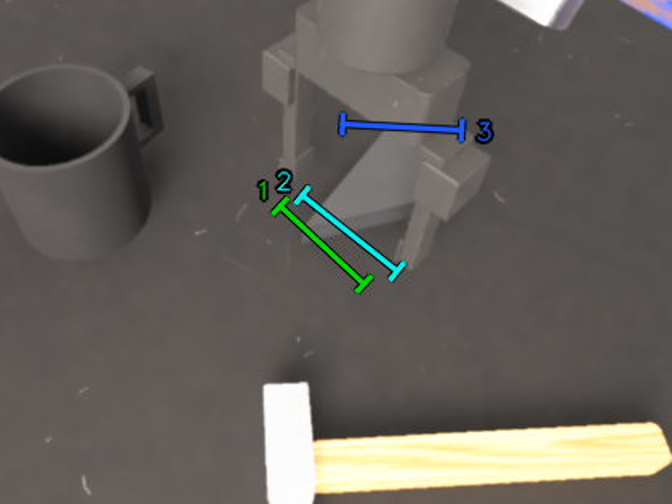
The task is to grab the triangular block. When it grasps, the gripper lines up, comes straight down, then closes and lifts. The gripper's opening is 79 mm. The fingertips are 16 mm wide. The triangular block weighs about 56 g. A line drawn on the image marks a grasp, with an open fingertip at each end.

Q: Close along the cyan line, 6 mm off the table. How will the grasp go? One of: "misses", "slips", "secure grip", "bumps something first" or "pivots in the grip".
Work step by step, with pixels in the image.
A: Open fingertips: (302, 195) and (397, 271)
Way in: clear.
The fingers overlap it by 11 mm from their tips.
Width at the pads: 20 mm
Once gripped, the pads press on it about 20° from head-on.
Weight: about 56 g
Center of mass: (387, 185), 45 mm horizontally from the middle of where it's gripped
The pads can hold that.
Answer: secure grip
